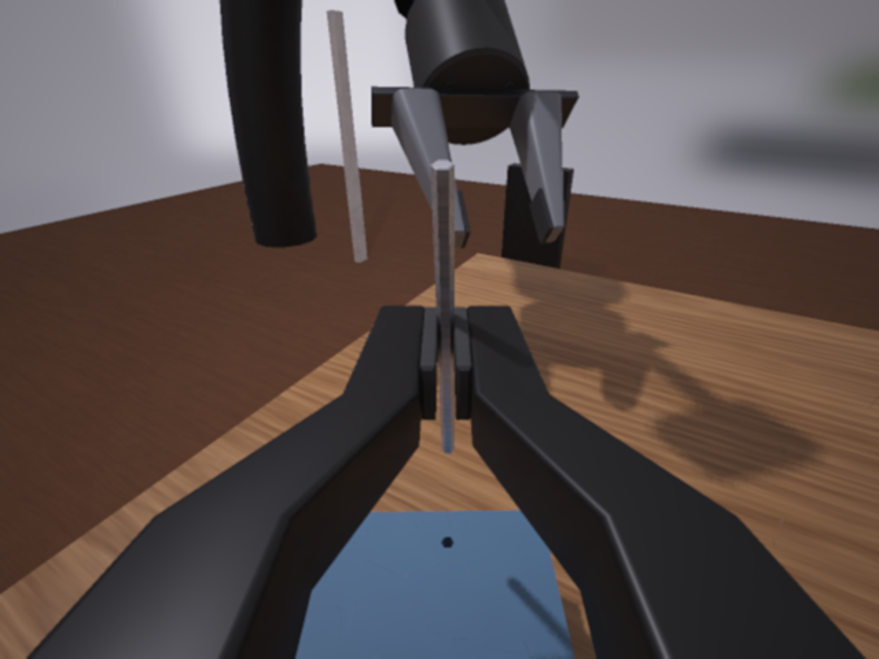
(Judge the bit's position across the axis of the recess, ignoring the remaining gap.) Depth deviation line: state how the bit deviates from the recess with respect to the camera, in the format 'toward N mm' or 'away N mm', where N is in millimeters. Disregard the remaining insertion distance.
toward 1 mm
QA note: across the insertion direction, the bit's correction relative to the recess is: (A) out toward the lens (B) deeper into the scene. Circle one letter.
B
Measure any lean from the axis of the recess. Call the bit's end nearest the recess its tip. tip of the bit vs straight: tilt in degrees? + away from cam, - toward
+14°
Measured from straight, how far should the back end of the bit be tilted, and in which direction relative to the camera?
14°, away from the camera
